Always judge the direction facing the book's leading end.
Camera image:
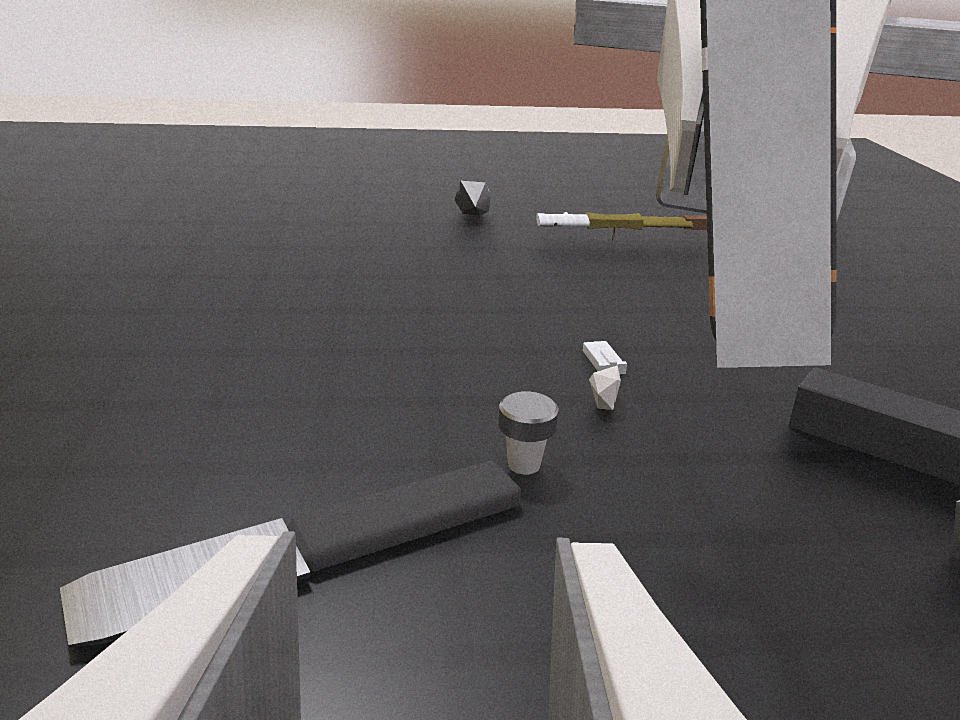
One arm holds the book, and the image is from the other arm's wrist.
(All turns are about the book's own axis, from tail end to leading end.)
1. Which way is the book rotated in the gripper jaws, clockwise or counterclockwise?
counterclockwise
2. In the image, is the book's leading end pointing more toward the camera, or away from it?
toward
